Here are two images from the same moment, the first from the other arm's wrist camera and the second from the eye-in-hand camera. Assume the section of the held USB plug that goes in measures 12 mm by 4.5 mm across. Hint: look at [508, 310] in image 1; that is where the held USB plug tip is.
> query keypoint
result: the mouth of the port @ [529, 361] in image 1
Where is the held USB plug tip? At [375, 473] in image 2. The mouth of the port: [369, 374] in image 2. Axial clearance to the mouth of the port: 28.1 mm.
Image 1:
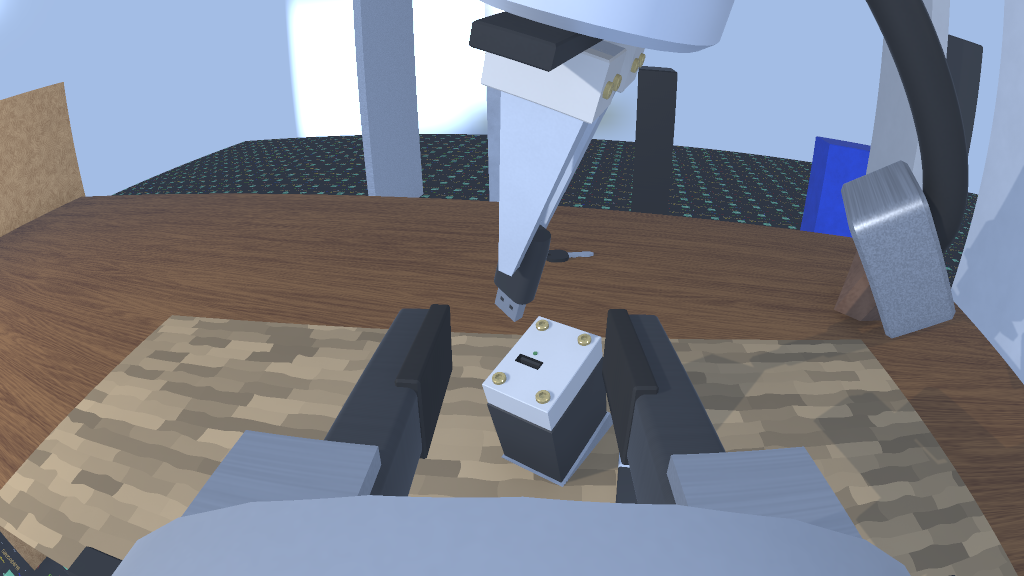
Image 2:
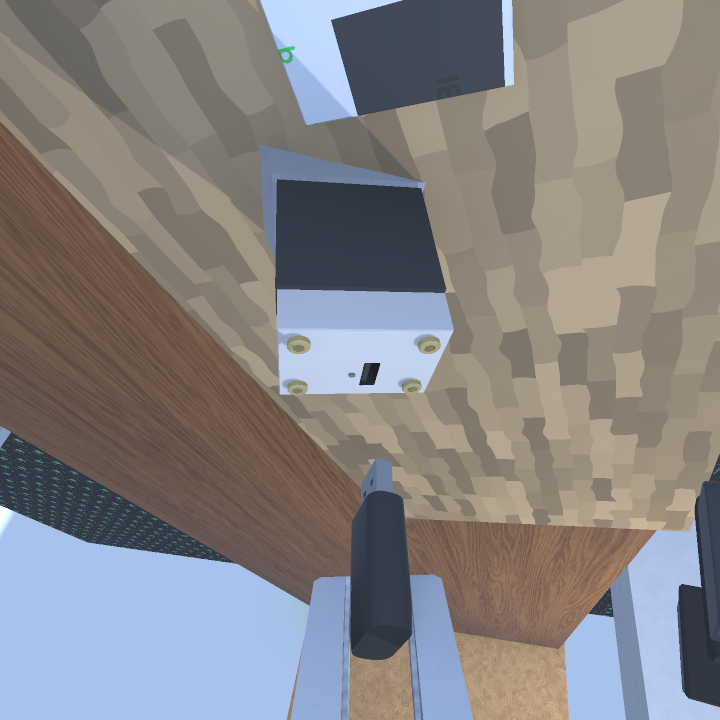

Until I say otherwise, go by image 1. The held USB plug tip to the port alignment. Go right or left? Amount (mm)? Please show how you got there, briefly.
Tip at [508, 310], port at [529, 361]
Gap along the axis ≈ 28.1 mm
Pushed straight in, it lands at [519, 357]
Its miss has a component of 8.6 px left
Scale that way ≈ 2.31 px/mm
Offset = 8.6 / 2.31 = 3.7 mm
Answer: 3.7 mm right

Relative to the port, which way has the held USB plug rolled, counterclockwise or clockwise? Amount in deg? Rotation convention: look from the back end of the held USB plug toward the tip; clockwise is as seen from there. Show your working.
Across its tip, its midline runs from [498, 301] to [518, 320]
Matched to the port, that would run from [496, 302] to [520, 318]
So it's rolled about 13° clockwise
Answer: 13° clockwise

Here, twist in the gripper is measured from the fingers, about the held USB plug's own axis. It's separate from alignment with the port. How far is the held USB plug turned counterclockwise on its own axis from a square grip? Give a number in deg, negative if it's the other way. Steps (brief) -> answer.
Across its tip, its midline runs from [498, 301] to [518, 320]
Square in the fingers, that would run from [494, 304] to [521, 317]
So it's rolled about 21° clockwise
Answer: -21

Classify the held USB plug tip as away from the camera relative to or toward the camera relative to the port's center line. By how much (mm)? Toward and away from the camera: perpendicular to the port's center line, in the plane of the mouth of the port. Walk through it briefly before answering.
Image 1: tip at [508, 310], port at [529, 361]
Image 2: tip at [375, 473], port at [369, 374]
Let g be the gap along the axis, d the offset away from image 1's camera, and s the offset to the right in image 1
s ≈ -3.7 mm
In image 1 it looks 21.6 mm out along the axis: 0.67 g + 0.74 d + 0.01 s = 21.6
In image 2 it looks -1.3 mm across the axis (right is positive): -0.86 d - 0.52 s = -1.3
Solving: g = 28.2 mm, d = 3.7 mm
Answer: 3.7 mm away

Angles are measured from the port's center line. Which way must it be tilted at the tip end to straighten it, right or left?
right

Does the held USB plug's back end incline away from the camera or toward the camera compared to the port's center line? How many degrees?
8° toward
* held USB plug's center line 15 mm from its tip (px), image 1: [515, 284]
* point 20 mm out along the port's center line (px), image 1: [521, 329]
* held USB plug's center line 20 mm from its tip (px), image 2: [377, 540]
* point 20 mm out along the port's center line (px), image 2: [376, 437]
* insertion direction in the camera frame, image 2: [-0.09, -0.84, 0.54]
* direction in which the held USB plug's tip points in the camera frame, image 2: [-0.01, -0.60, 0.80]
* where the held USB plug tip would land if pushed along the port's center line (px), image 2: [366, 383]
